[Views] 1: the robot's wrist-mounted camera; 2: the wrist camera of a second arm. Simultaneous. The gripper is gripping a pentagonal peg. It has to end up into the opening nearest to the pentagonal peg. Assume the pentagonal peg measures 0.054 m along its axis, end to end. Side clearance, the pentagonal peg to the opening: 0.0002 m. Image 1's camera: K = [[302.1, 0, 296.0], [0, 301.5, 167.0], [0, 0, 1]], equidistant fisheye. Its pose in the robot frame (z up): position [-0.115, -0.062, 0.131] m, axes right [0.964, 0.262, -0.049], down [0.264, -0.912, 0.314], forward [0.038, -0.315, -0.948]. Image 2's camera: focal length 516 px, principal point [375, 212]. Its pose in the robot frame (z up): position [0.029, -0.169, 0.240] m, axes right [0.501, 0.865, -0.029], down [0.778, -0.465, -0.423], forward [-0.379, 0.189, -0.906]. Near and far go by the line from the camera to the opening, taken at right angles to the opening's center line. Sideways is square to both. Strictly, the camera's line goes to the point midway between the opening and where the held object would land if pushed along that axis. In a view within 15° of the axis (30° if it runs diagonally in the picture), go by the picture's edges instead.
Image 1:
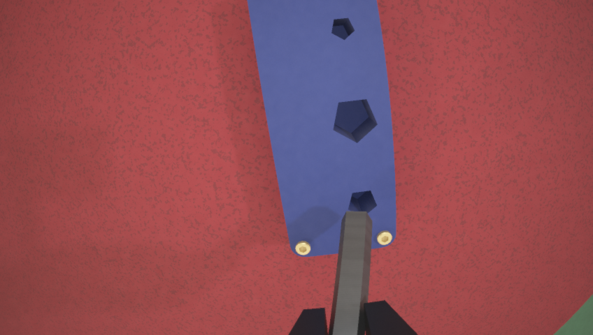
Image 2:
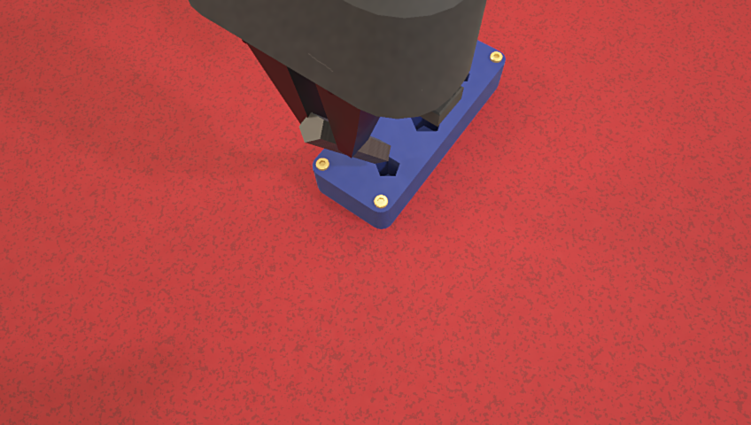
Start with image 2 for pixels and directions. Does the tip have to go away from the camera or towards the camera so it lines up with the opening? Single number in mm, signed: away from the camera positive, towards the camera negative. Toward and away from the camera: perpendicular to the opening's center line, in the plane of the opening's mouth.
-1.9

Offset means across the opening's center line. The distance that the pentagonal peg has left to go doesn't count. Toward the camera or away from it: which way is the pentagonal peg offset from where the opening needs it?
Away

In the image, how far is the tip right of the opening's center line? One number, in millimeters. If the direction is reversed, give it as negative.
-3.3

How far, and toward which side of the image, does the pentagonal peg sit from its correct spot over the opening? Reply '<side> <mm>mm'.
left 3.3mm

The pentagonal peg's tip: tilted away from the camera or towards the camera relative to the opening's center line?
away

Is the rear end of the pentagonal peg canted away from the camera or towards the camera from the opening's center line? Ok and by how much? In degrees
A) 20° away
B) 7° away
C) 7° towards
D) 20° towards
D

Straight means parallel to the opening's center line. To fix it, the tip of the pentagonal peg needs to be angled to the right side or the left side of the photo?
It needs to be angled to the left side.

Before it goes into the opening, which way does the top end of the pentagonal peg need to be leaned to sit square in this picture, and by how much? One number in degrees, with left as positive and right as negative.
-28°

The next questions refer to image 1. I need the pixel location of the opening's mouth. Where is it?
[362, 203]

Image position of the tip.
[356, 218]

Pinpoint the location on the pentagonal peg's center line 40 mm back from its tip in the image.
[347, 325]

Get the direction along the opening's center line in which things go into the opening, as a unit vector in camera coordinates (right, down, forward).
[0.05, -0.31, 0.95]

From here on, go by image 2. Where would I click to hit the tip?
[380, 152]

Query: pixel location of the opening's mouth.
[387, 167]

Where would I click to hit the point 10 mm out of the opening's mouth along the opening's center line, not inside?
[387, 156]

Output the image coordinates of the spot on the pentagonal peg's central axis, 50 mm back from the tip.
[317, 130]

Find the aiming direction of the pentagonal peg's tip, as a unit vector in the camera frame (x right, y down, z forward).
[0.50, 0.07, 0.87]

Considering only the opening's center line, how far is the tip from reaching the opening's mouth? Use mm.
10.9 mm

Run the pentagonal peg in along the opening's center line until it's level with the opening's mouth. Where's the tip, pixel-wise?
[380, 163]

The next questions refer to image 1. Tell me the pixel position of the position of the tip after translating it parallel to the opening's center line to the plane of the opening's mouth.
[353, 205]
